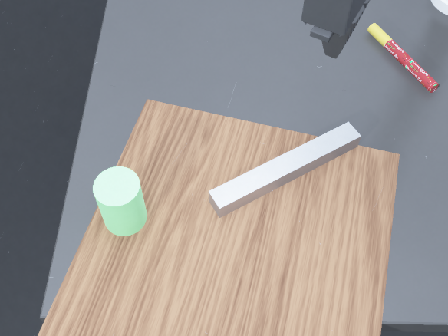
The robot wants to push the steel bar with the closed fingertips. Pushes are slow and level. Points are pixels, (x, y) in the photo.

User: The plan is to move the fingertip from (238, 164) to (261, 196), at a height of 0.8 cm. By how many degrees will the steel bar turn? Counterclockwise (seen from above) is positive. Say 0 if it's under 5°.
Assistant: 21
